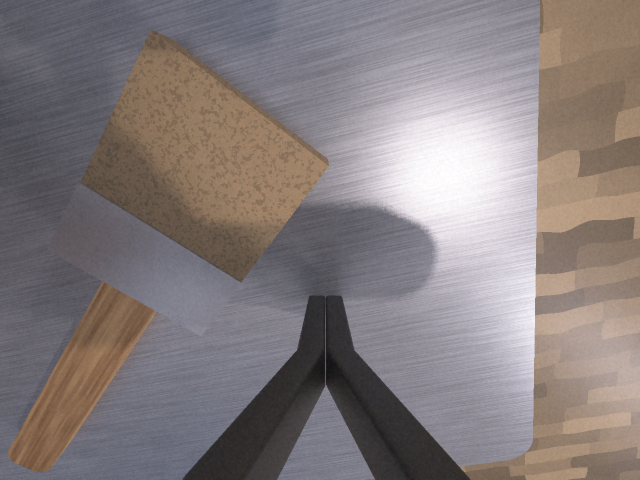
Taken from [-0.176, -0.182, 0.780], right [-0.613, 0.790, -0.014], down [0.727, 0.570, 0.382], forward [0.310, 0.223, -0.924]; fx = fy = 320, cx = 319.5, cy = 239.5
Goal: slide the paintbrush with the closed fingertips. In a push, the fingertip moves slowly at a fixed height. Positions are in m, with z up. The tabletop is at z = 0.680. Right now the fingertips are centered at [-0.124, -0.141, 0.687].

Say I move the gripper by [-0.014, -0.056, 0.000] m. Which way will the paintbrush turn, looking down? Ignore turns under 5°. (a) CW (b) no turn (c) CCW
c
